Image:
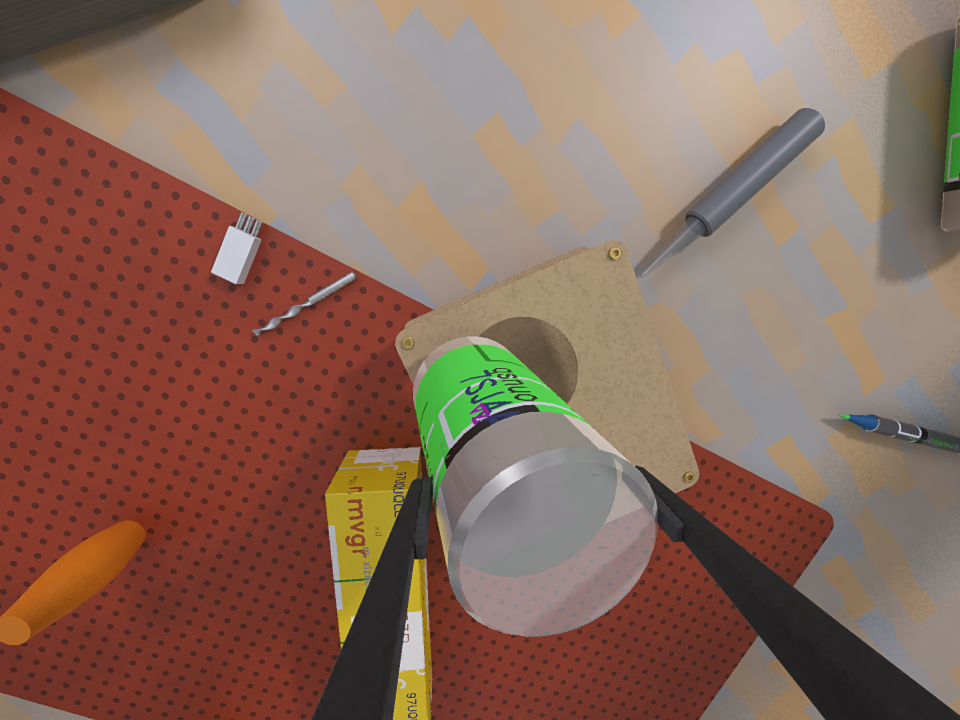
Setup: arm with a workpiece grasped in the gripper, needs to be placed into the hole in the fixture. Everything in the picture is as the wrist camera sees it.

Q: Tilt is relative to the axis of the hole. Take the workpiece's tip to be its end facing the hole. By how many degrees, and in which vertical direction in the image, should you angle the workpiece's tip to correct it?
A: 6° down
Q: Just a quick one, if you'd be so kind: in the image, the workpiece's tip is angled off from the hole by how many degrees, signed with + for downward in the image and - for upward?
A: -6°
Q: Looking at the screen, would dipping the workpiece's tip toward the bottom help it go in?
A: Yes
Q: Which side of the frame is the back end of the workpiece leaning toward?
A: Right
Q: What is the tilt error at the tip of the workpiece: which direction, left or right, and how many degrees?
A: Left, 8°
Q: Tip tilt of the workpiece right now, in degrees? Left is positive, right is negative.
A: +8°
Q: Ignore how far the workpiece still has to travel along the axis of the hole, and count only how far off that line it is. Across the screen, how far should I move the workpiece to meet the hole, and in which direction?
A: 22.6 mm to the right
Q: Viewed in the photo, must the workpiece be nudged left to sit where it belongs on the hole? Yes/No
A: No
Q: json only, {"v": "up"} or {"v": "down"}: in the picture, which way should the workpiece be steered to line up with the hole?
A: {"v": "up"}
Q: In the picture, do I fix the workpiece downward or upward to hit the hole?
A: Fix it upward in the picture.
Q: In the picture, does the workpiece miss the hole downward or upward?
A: It misses downward in the picture.
